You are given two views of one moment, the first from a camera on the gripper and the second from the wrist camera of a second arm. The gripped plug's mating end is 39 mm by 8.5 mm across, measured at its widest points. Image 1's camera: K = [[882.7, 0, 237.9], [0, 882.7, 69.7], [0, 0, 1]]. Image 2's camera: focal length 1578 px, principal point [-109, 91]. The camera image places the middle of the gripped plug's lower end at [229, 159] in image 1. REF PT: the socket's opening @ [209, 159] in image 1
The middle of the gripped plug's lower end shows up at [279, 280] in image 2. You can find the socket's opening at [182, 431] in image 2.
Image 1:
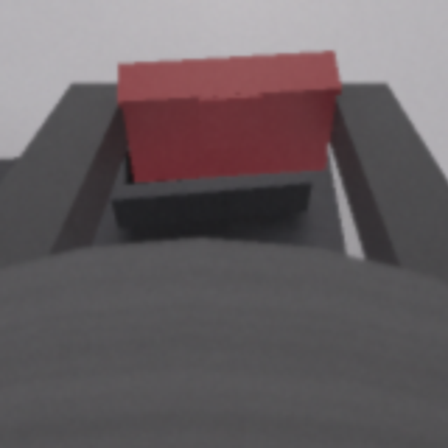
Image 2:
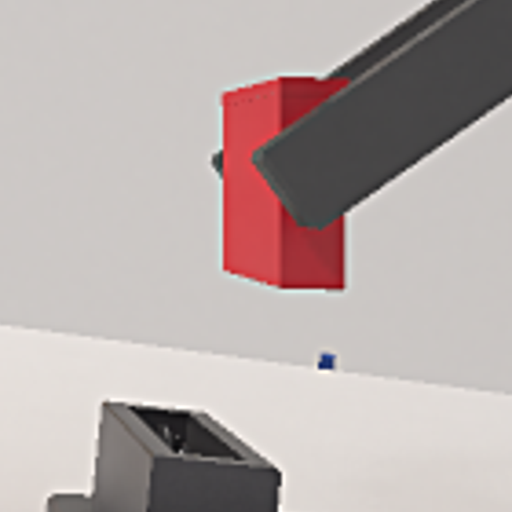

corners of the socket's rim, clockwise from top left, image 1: [124, 149], [290, 135], [295, 170], [125, 184]
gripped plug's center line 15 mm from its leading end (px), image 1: [229, 116]
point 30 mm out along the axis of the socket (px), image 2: [204, 216]
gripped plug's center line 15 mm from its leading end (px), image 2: [279, 174]
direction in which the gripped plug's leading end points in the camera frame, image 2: [-0.01, 1.00, -0.05]
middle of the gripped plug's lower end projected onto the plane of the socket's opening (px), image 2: [263, 436]
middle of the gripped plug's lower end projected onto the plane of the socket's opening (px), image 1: [229, 205]

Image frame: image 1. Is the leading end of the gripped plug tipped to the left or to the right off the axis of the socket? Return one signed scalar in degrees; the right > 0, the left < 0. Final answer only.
0

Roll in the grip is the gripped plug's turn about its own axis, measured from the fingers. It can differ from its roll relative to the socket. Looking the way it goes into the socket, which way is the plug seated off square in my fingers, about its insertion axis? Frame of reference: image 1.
Counterclockwise

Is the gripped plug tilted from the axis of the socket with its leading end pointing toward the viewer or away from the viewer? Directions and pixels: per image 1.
toward

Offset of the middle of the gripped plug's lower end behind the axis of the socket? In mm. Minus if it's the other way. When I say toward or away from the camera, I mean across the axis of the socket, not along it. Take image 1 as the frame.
-12

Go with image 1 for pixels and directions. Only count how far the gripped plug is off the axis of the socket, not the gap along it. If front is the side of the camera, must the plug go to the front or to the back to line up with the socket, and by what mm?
To the back, 12 mm.

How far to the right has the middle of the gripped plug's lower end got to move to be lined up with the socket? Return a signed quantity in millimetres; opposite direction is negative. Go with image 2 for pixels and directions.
-11

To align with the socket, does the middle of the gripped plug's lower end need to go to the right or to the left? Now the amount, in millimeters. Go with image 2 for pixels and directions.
left, 11 mm
